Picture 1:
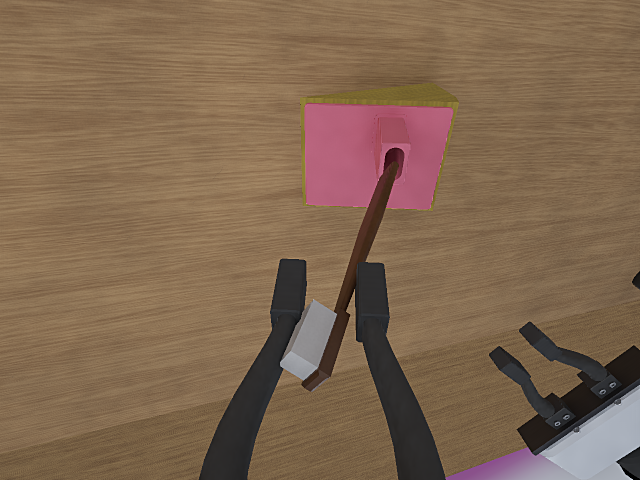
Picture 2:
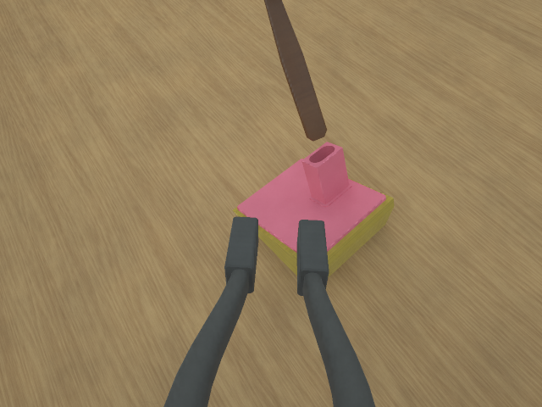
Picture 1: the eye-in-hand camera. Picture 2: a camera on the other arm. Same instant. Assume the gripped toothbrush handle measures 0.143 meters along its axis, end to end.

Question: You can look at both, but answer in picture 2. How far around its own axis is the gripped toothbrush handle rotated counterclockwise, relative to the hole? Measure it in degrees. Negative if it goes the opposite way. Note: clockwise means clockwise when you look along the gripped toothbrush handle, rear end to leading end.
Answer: -27.8

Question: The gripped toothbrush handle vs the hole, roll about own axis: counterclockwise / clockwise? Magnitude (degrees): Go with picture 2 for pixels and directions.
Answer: 27.8° clockwise

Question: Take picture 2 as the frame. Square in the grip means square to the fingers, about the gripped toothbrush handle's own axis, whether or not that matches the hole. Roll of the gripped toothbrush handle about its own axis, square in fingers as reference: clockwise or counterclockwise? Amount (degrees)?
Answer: 28.3° clockwise

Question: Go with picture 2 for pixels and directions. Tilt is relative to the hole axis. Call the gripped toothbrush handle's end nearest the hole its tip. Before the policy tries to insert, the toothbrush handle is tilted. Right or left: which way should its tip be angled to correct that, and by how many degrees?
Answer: Left, 5.2 degrees

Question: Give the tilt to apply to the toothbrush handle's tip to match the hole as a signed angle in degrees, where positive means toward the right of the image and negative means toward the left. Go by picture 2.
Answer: -5.2°

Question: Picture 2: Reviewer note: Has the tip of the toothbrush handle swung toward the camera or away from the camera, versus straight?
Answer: The tip has swung 13.5° toward the camera.

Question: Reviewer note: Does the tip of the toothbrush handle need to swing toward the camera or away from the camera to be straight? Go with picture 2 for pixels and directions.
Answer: The tip needs to swing 13.5° away from the camera.

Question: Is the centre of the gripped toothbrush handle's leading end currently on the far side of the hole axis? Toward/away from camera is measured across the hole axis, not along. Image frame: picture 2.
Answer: yes

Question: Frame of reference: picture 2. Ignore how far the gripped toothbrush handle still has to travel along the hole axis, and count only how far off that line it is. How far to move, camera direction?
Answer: 4 mm toward the camera.
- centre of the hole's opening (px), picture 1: [393, 164]
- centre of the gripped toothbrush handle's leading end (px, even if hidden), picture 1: [389, 169]
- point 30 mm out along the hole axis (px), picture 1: [398, 192]
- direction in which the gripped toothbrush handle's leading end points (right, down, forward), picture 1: [0.29, -0.56, 0.77]
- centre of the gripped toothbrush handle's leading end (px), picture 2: [318, 138]
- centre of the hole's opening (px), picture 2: [322, 154]
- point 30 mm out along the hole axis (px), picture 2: [313, 118]
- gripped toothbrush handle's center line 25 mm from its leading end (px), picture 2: [307, 105]
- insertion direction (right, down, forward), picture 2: [0.28, 0.73, 0.62]
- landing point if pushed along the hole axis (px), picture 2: [321, 150]
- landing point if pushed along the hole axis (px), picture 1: [388, 160]
